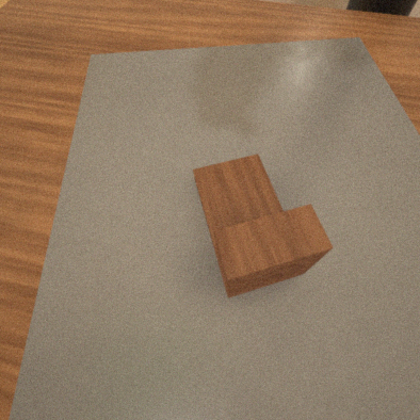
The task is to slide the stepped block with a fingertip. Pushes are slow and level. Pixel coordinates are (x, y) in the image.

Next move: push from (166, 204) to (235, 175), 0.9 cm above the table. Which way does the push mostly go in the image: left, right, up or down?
right

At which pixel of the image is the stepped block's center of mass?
(252, 231)

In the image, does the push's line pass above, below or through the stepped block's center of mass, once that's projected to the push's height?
Above it

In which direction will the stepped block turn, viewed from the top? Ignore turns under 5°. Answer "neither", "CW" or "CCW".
CW
